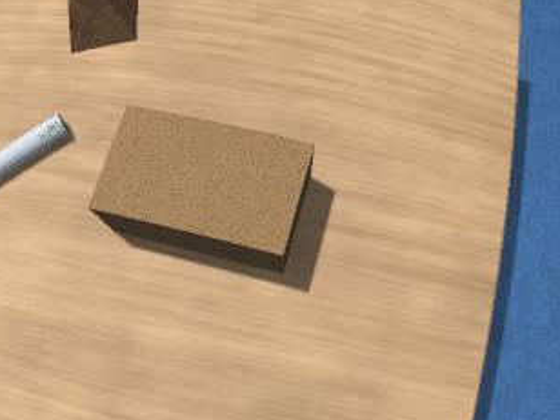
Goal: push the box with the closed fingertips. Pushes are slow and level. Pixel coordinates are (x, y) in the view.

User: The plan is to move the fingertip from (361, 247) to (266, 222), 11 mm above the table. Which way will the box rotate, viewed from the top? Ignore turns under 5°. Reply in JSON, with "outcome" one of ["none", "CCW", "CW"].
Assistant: {"outcome": "none"}
